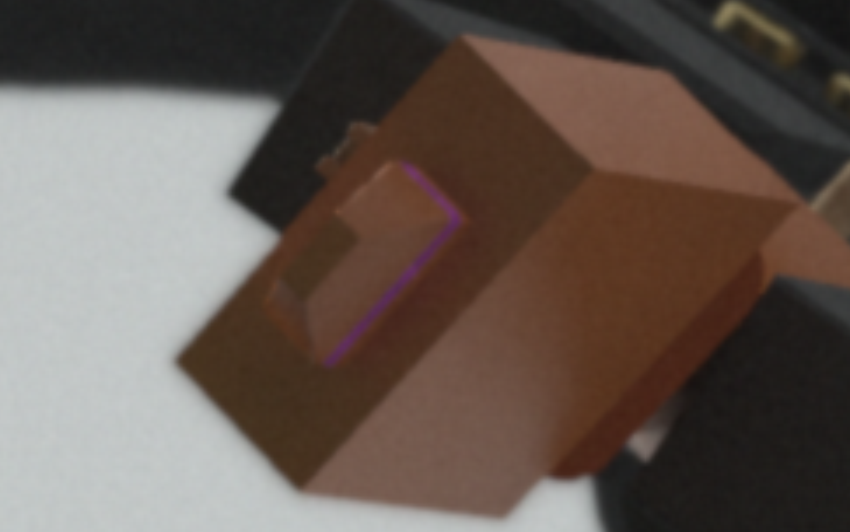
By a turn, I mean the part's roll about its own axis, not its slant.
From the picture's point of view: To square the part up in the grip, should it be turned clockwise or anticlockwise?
anticlockwise

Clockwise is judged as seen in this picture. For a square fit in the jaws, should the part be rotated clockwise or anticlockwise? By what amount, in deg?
9° anticlockwise

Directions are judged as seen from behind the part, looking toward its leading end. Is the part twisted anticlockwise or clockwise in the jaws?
anticlockwise

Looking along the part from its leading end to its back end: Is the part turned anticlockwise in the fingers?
no
